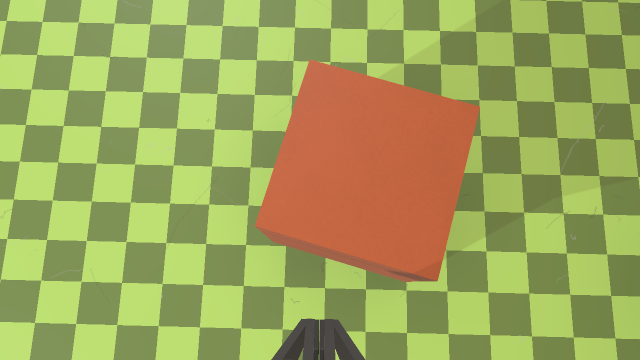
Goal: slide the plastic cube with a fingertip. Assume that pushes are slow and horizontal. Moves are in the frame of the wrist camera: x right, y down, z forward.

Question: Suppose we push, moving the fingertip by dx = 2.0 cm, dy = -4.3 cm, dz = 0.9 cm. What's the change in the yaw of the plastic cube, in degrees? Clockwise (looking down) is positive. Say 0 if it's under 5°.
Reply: -20
